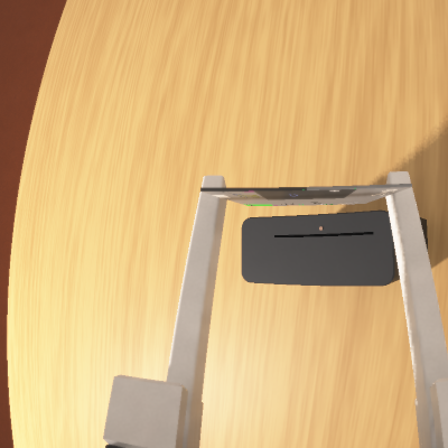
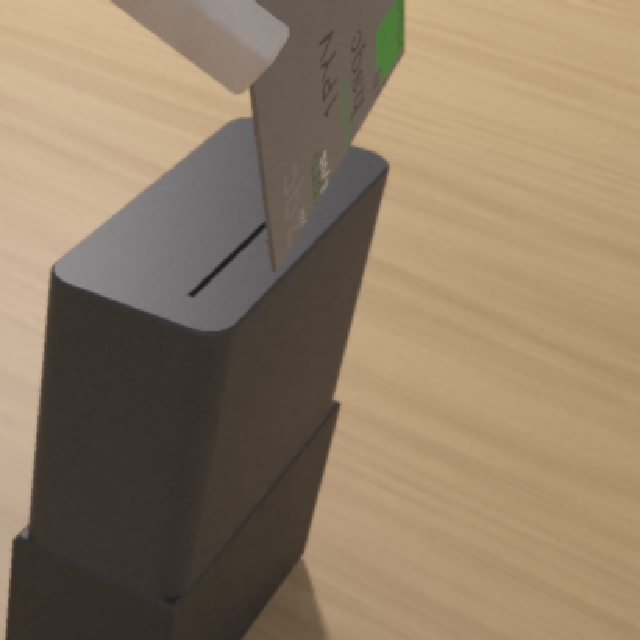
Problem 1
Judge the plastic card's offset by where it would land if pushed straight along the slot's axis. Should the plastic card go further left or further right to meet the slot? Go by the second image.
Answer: left
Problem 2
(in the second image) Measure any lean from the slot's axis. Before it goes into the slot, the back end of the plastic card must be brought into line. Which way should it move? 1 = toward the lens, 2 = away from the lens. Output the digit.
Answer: 2
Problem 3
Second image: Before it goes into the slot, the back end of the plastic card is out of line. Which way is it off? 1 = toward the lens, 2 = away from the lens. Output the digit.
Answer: 1
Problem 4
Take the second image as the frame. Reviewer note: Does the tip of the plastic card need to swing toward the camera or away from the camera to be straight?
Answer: The tip needs to swing 23° toward the camera.
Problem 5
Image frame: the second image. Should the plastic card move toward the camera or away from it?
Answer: away
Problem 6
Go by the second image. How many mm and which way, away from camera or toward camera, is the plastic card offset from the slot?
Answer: 5.8 mm toward the camera.
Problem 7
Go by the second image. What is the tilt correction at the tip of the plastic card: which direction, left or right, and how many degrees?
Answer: Left, 11°
